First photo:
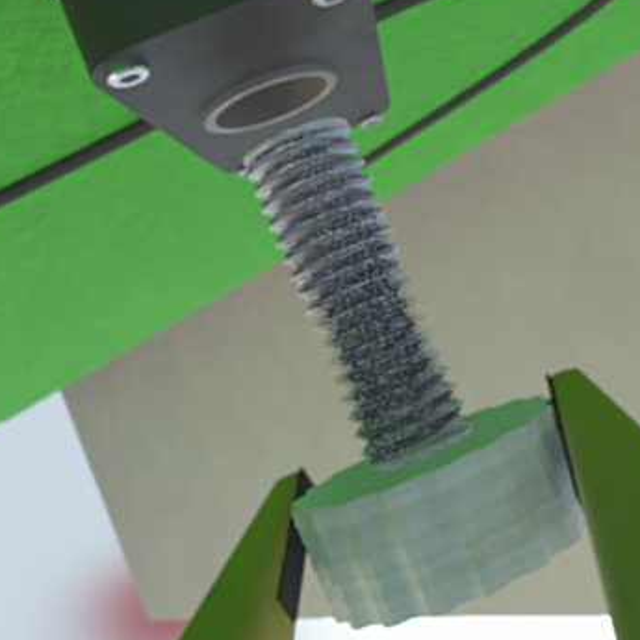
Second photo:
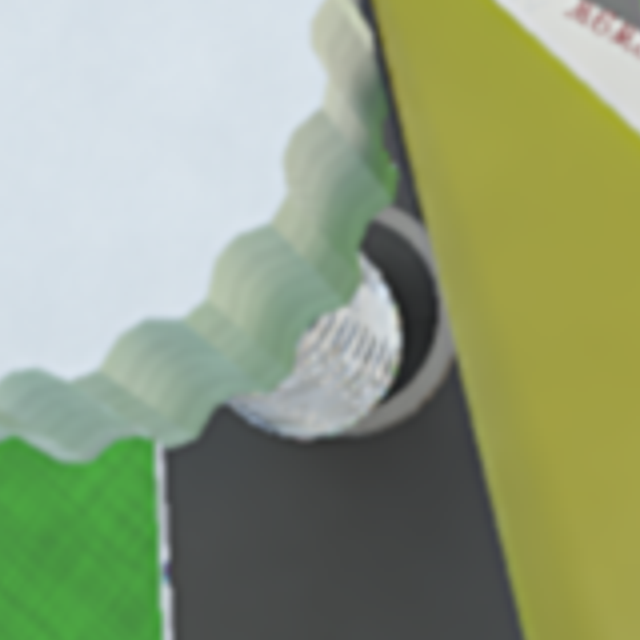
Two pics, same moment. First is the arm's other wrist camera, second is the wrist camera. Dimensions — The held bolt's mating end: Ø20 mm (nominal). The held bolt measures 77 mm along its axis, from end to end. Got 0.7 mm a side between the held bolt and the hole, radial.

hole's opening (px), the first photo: (271, 103)
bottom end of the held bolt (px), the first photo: (294, 139)
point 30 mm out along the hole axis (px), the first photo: (334, 257)
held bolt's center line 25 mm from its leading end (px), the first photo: (349, 272)
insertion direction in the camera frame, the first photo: [-0.38, -0.92, 0.04]
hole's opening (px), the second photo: (342, 311)
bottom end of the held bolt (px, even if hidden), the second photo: (309, 341)
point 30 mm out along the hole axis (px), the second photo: (260, 223)
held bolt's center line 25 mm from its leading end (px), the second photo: (233, 269)
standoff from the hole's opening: 9 mm
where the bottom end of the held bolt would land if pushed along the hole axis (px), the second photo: (332, 364)
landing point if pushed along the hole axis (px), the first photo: (275, 92)

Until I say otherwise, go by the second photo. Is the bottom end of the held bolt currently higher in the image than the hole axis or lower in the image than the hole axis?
lower

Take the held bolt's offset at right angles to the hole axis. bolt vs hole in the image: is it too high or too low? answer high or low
low

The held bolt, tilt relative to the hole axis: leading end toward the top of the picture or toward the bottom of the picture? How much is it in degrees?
0.0 degrees

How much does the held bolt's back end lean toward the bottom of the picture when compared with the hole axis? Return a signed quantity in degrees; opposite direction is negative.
0.0

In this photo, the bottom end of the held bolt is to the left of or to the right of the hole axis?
left

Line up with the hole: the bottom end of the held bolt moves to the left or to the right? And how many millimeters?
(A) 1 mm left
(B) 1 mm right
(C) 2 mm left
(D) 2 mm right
D
